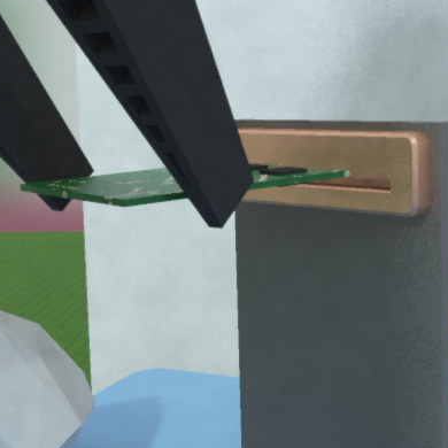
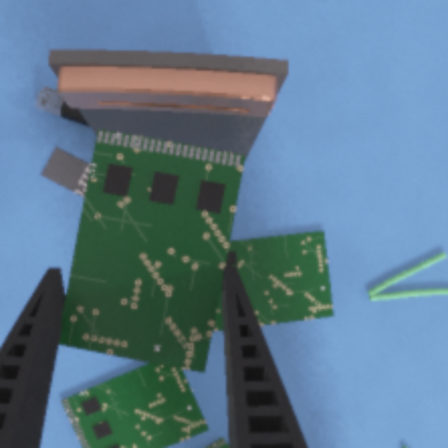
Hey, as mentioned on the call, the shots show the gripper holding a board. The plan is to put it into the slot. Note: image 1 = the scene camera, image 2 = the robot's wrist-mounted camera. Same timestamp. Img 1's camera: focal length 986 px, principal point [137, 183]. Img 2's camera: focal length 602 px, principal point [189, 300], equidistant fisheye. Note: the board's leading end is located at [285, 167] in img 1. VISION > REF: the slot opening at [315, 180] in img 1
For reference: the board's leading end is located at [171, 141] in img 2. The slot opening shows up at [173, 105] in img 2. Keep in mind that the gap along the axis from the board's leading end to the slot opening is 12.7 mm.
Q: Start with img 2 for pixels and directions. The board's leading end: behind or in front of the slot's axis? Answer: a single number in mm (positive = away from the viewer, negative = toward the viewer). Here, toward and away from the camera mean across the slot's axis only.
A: -4.8

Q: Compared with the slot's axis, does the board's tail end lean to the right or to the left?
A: left

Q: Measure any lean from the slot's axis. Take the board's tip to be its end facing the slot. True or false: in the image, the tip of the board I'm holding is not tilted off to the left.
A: True

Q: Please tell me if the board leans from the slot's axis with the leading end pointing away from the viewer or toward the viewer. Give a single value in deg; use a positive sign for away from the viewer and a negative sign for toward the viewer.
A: -0.6

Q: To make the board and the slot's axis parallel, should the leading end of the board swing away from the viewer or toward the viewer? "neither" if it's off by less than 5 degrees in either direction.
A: neither
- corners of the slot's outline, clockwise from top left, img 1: [251, 172], [388, 180], [388, 190], [251, 180]
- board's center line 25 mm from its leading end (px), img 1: [211, 176]
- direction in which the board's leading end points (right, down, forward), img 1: [0.82, -0.10, 0.56]
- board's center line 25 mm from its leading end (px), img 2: [155, 223]
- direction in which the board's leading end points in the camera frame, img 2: [0.18, -0.98, -0.05]
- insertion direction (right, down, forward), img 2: [0.06, -1.00, -0.04]
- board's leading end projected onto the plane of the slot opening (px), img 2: [174, 101]
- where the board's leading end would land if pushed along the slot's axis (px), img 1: [316, 163]

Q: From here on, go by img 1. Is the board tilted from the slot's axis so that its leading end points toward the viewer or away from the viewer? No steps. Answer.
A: toward

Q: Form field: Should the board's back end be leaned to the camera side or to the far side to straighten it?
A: The back end should be leaned 7.3° to the camera side.
